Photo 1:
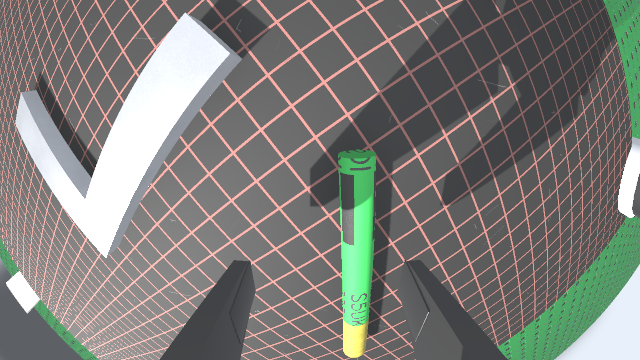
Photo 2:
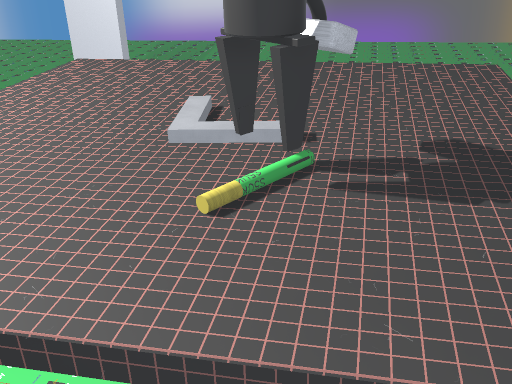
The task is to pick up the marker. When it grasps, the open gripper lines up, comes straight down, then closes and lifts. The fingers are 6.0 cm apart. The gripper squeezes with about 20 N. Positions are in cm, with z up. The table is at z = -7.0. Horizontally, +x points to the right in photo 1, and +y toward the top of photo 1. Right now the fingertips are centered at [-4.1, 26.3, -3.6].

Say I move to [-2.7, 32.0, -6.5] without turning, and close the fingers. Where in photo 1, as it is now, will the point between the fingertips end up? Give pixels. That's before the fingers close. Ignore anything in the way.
[361, 122]

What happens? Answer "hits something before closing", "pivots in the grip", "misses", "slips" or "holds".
misses

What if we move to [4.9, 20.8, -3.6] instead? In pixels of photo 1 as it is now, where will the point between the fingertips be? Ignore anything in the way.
[472, 329]

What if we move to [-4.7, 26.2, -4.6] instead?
[314, 266]

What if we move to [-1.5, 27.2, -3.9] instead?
[394, 254]

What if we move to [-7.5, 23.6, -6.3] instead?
[264, 281]
